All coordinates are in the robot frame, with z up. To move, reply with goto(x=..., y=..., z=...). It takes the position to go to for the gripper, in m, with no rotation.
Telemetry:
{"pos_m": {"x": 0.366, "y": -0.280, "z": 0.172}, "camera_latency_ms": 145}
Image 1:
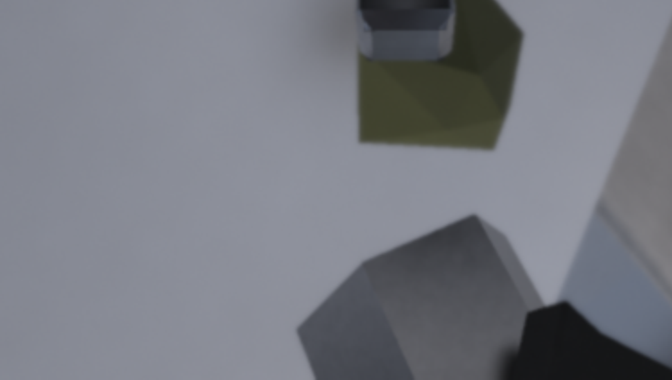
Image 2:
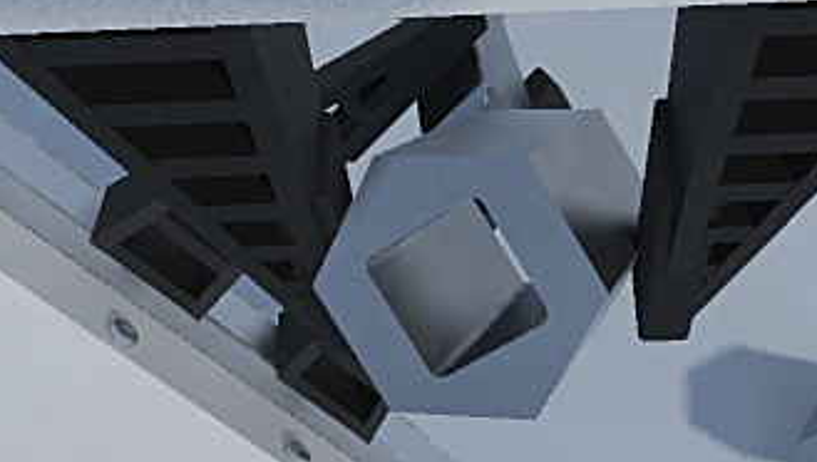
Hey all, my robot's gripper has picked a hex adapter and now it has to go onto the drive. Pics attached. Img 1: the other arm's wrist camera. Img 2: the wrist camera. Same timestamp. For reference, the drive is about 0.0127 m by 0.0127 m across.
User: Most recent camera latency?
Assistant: 145 ms
